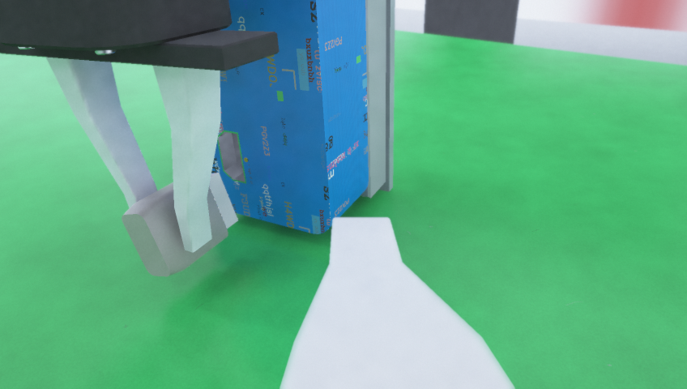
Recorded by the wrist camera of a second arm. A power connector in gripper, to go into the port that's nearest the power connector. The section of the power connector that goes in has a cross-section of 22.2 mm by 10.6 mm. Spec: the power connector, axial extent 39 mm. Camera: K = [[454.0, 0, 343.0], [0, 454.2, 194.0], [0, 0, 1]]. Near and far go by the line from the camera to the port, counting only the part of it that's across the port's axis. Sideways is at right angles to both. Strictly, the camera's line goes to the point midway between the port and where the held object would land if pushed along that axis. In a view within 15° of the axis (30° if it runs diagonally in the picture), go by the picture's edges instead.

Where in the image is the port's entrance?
(231, 156)

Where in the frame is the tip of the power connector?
(220, 197)

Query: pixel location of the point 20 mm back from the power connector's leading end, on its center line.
(185, 220)

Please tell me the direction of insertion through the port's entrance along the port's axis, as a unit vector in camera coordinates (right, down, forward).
[0.46, -0.45, 0.76]

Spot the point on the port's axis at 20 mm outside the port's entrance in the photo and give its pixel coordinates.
(198, 176)

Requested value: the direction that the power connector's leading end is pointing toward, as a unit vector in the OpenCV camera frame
[0.46, -0.43, 0.78]

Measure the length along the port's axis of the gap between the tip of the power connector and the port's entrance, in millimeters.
13.2 mm

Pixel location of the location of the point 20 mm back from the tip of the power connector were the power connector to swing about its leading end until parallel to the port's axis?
(185, 221)

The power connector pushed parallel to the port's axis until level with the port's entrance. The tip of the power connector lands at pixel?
(240, 183)

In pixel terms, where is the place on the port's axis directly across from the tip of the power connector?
(210, 169)

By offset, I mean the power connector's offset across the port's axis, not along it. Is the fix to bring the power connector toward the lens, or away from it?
Toward the lens, 5.2 mm.

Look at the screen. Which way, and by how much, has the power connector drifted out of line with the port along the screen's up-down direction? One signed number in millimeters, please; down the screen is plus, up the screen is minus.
+12.0 mm

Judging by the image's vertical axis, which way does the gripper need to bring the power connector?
Up

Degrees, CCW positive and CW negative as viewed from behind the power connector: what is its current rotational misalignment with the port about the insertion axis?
16°

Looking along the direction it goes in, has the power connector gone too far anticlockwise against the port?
Yes

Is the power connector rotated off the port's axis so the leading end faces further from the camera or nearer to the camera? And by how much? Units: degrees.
further, 1°

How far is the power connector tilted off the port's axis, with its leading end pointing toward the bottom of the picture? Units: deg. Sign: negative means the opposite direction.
1

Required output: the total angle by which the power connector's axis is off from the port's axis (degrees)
1°
